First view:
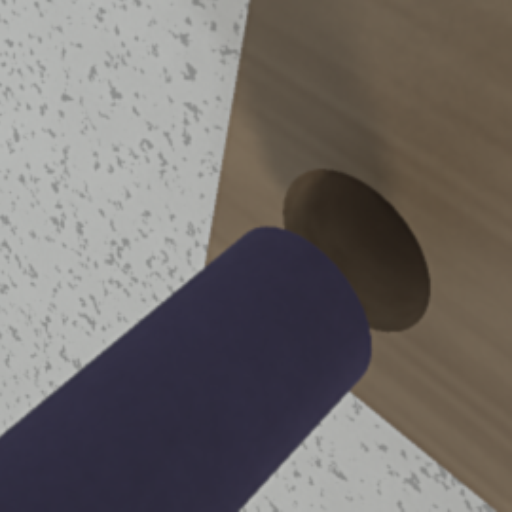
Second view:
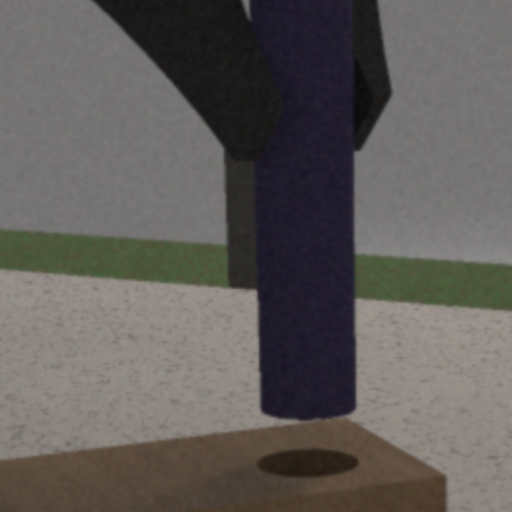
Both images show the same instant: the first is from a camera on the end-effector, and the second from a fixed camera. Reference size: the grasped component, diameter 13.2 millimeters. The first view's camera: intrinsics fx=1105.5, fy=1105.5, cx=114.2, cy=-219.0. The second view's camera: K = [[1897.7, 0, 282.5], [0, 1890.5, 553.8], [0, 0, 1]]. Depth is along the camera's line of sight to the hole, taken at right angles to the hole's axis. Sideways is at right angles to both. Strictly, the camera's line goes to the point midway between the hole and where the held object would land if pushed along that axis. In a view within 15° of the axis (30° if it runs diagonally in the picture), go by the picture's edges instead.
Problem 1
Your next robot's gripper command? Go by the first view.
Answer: It's lined up and straight, so slide it straight in.
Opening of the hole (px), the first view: x=352, y=250
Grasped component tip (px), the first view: x=299, y=305
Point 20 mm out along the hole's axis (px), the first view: x=197, y=396
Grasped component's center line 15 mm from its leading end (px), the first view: x=172, y=425
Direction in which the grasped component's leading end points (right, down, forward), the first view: [0.70, -0.24, 0.67]
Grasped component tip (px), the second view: x=308, y=408
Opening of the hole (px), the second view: x=307, y=462
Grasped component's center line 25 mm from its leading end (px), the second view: x=305, y=226
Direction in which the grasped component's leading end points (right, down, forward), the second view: [0.02, 0.95, 0.32]
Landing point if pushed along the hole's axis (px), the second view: x=309, y=462
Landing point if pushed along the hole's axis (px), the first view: x=353, y=254
